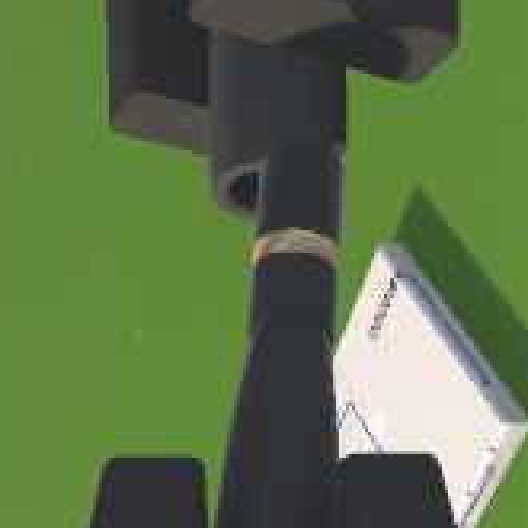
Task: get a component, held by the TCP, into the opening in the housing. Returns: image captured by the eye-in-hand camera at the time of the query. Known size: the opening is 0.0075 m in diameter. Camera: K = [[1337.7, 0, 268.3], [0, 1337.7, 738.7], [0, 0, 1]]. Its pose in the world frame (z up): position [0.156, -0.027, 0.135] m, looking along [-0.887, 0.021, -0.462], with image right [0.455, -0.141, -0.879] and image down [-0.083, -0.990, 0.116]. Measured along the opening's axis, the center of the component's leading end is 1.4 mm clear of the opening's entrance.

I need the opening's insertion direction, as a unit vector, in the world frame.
[0.00, 0.99, -0.15]
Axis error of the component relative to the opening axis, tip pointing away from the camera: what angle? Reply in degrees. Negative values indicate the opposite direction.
6
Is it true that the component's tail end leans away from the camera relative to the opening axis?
no
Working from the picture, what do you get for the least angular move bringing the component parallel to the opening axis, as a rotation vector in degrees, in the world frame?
[7, 0, -3]
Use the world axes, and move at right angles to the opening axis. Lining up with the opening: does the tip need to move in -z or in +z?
-z
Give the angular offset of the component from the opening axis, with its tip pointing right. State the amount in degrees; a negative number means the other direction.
5
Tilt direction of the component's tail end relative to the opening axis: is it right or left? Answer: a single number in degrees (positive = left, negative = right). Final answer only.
5
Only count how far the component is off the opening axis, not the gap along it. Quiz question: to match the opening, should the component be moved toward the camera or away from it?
Away from it
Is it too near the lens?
Yes
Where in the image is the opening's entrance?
(273, 192)
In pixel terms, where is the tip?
(303, 166)
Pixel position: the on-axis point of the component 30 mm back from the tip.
(277, 514)
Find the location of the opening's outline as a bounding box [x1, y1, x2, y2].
[230, 171, 315, 213]
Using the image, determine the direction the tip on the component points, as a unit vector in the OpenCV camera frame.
[0.07, -0.98, 0.19]
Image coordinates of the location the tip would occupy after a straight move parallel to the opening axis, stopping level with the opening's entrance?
(302, 150)
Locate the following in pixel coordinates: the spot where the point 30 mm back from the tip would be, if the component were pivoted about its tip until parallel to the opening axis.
(308, 527)
